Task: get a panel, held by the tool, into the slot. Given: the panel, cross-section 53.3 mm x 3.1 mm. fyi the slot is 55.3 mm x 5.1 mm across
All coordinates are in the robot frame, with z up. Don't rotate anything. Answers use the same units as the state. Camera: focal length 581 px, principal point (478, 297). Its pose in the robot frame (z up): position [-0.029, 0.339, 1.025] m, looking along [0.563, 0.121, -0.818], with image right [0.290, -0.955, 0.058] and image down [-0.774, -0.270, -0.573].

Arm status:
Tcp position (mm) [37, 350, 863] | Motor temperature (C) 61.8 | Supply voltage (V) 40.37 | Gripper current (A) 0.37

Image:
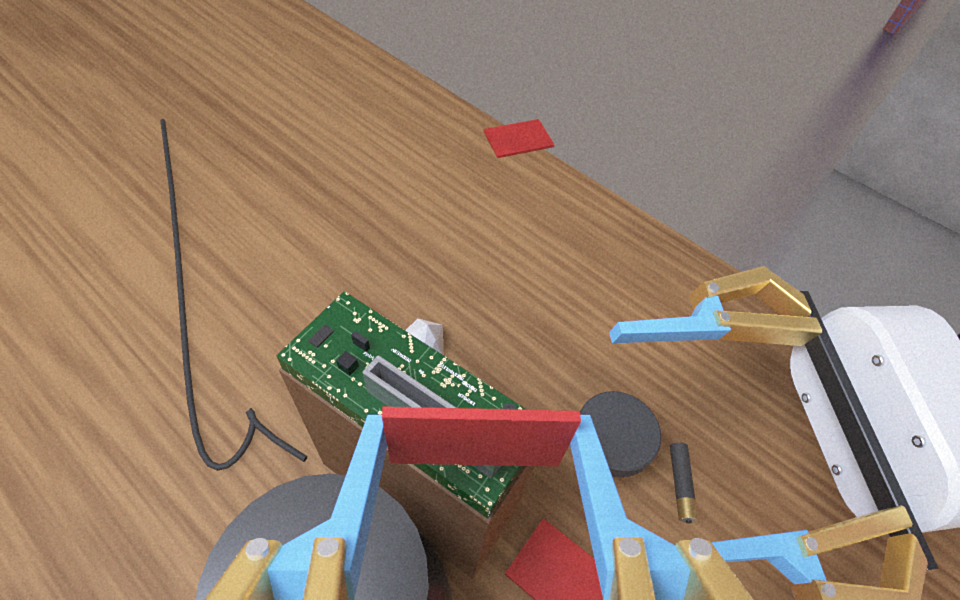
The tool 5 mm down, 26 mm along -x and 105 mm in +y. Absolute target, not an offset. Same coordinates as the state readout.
[11, 455, 858]

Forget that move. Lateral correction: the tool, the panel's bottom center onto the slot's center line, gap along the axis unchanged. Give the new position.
[55, 371, 863]

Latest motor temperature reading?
61.8 C
